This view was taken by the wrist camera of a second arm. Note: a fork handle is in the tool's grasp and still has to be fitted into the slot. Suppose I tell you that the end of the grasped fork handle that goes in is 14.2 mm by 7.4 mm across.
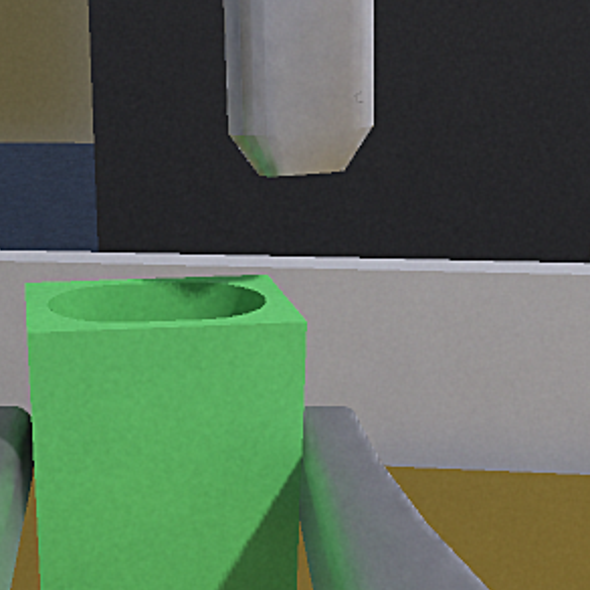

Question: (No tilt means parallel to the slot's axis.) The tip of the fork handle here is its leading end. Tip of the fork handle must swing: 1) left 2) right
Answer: 1
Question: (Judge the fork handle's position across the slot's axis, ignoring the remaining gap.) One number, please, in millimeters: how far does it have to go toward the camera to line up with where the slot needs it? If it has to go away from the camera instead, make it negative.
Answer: +2 mm
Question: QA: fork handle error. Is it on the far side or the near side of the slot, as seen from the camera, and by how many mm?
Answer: Far side, 2 mm
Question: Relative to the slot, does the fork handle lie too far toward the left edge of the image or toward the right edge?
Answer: It lies too far toward the right edge.
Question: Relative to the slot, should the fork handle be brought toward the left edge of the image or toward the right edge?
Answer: It should be brought toward the left edge.
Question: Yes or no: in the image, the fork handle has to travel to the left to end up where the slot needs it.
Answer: Yes
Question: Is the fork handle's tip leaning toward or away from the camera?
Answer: It's leaning toward the camera.
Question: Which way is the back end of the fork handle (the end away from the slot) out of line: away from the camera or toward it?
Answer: Away from the camera
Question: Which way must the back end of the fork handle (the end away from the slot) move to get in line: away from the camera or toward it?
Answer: Toward it
